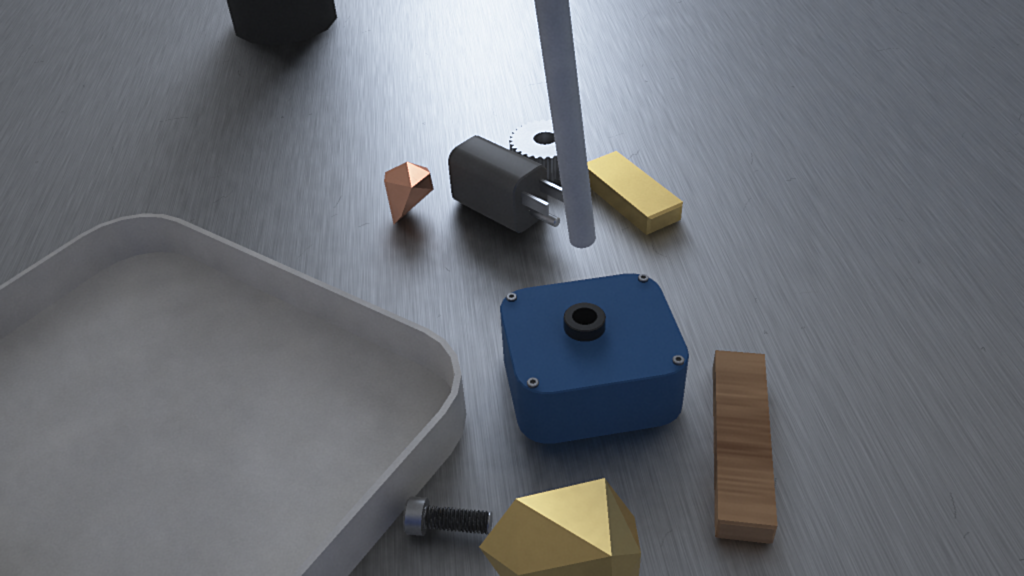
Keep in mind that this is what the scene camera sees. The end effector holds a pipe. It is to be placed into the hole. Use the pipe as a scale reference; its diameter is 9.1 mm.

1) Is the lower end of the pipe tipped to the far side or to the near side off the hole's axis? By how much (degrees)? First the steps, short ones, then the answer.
If it were straight, the pipe would be seen about 51° from end-on
It's seen about 43° from end-on
Its rear end leans 51 - 43 = 8° to the near side, so its lower end points to the far side
Final answer: 8° to the far side

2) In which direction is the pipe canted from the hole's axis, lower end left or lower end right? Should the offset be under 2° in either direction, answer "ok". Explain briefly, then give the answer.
Lower end at [582, 238]
50 mm back along its center line: [567, 124]
If it were straight, that would be at [584, 109]
The difference has a component of 16.1 px left
At about 3.33 px/mm, that's 16.1 / 3.33 = 4.8 mm
Its rear end leans asin(4.8 / 50) = 6° that way, so its lower end points right
Final answer: Right
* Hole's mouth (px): [584, 316]
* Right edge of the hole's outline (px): [597, 316]
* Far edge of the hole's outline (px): [584, 307]
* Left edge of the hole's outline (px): [572, 315]
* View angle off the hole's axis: 46°
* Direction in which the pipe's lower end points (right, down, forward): [0.15, 0.64, 0.75]
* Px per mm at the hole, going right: 2.7

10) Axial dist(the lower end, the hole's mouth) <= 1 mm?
No
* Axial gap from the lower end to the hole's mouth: 36.4 mm
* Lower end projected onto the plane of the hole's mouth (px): [581, 315]
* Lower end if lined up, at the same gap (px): [585, 238]
